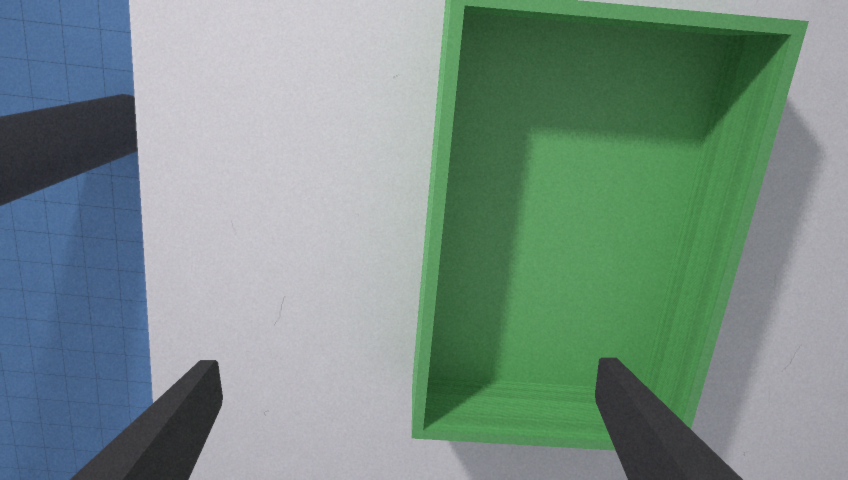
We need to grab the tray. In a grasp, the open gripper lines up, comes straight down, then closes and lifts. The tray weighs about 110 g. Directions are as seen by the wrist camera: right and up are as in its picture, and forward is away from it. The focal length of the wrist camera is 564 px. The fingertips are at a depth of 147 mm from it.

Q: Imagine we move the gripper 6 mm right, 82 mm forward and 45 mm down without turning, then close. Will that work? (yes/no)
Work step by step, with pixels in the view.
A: Open fingertips: (308, 440) and (549, 438)
Their height above the table: 23 mm
Way in: a finger hits the tray at (574, 448).
Answer: no

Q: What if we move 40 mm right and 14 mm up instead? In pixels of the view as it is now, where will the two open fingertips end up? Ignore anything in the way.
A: (373, 325) and (748, 323)
